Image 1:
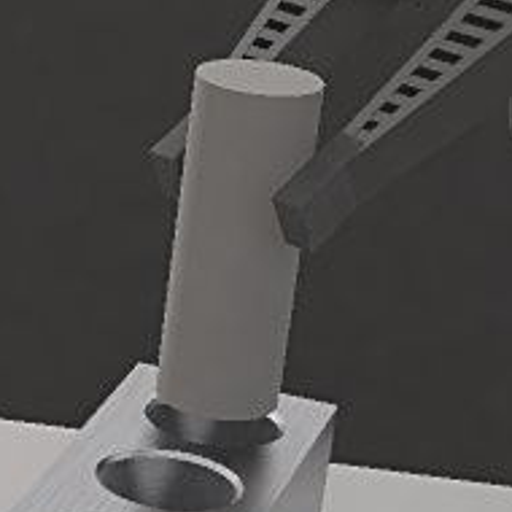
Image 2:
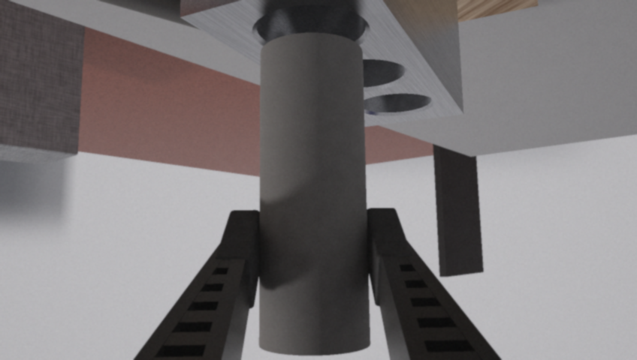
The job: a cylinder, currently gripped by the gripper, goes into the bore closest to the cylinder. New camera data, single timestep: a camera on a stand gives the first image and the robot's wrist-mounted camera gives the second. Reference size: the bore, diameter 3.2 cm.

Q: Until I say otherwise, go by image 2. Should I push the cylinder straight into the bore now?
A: Yes. It's lined up and straight, so push it straight in.

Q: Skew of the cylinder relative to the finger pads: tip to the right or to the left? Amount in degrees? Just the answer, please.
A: 0°
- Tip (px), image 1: (216, 396)
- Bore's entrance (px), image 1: (214, 418)
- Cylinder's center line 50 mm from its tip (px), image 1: (242, 204)
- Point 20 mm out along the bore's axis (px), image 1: (225, 343)
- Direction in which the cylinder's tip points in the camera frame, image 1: [-0.06, 0.93, 0.35]
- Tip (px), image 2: (311, 54)
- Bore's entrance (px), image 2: (311, 33)
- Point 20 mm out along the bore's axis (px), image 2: (312, 99)
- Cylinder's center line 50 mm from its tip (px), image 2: (313, 225)
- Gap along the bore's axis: 6 mm
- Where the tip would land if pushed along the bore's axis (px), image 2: (311, 34)
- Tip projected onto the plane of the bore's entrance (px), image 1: (213, 419)

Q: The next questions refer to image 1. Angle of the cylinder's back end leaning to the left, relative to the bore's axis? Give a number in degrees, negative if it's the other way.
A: 0
